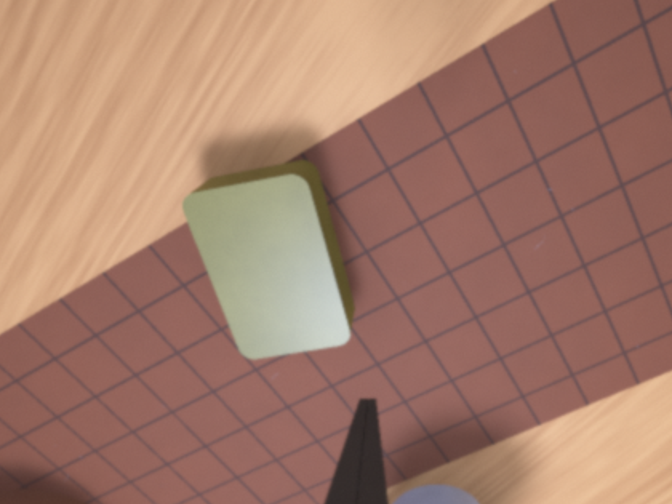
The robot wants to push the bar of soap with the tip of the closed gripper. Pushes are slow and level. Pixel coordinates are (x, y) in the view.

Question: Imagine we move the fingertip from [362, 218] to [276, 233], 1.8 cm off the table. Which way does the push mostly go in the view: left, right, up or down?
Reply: left

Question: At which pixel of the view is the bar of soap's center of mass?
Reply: [277, 263]

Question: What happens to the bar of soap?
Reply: It slides, and turns counterclockwise by about 15° (seen from above).
